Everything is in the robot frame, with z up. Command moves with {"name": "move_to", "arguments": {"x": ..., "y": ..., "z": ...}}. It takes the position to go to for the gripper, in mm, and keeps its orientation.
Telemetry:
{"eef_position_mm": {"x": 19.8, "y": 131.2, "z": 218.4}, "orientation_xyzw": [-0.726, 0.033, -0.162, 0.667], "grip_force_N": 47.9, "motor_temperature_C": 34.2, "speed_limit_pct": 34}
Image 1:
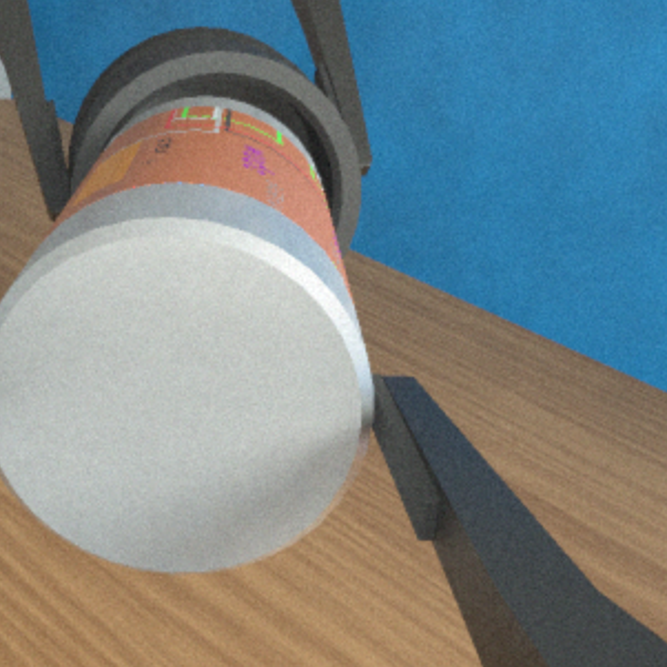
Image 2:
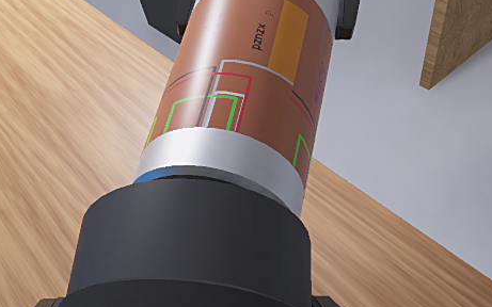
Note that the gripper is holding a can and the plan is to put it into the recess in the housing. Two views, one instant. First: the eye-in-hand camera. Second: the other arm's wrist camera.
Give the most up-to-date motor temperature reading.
34.2 C
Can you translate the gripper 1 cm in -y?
{"name": "move_to", "arguments": {"x": 19.8, "y": 121.2, "z": 218.4}}
